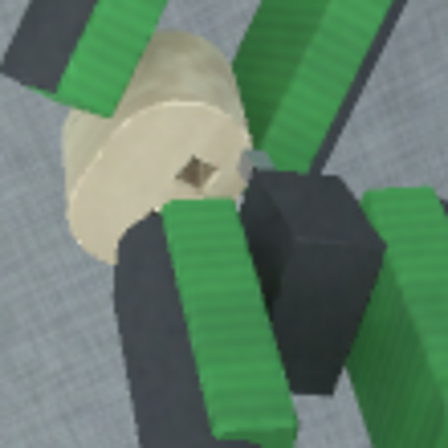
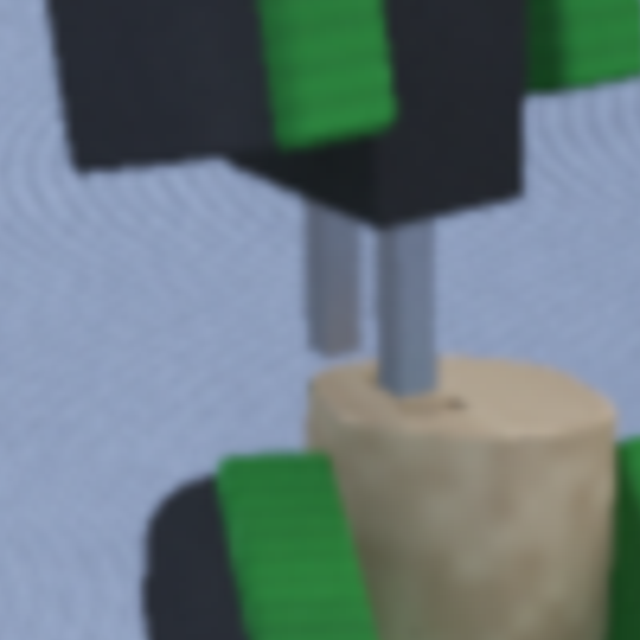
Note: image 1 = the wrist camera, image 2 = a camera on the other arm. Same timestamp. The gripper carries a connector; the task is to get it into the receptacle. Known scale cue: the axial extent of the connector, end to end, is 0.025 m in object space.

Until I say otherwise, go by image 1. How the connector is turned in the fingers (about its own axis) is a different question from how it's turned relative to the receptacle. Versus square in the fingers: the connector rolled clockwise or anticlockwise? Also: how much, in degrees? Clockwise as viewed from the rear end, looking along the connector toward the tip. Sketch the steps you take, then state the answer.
Across its tip, its midline runs from [229, 191] to [250, 193]
Square in the fingers, that would run from [229, 193] to [251, 191]
So it's rolled about 12° clockwise
=> 12 deg clockwise
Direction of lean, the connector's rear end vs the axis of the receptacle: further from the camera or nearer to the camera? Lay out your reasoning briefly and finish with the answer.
Tip at [240, 192]
20 mm back along its center line: [299, 293]
If it were straight, that would be at [268, 311]
The difference has a component of 10.2 px nearer to the camera
At about 7.98 px/mm, that's 10.2 / 7.98 = 1.3 mm
Its rear end leans asin(1.3 / 20) = 4° that way, so its tip points further from the camera
=> nearer
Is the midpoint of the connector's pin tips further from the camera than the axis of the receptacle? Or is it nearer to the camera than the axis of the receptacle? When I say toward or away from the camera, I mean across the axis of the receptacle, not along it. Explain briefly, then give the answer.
Image 1: tip at [240, 192], receptacle at [176, 202]
Image 2: tip at [369, 368], receptacle at [412, 390]
Let g be the gap along the axis, d the offset away from image 1's camera, and s the offset to the right in image 1
s ≈ 6.8 mm
In image 1 it looks 0.2 mm out along the axis: 0.58 g + 0.81 d - 0.03 s = 0.2
In image 2 it looks 1.3 mm out along the axis: 0.98 g + 0.11 d - 0.17 s = 1.3
Solving: g = 2.7 mm, d = -1.4 mm
=> nearer
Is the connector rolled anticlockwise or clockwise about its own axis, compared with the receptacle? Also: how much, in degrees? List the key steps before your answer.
Across its tip, its midline runs from [229, 191] to [250, 193]
Matched to the receptacle, that would run from [231, 188] to [249, 196]
So it's rolled about 18° anticlockwise
=> 18 deg anticlockwise
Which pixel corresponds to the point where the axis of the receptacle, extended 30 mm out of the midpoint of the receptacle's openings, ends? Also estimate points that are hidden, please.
[209, 386]
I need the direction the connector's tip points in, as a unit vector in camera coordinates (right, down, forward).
[-0.08, -0.53, 0.84]
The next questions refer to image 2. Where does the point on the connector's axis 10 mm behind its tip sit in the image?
[366, 202]
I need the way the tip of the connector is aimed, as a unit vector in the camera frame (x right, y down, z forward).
[0.11, 0.91, 0.41]
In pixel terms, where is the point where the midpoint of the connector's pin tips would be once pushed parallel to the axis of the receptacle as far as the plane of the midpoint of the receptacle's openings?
[368, 413]
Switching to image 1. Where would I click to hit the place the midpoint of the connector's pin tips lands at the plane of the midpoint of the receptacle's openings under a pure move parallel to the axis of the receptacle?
[236, 178]
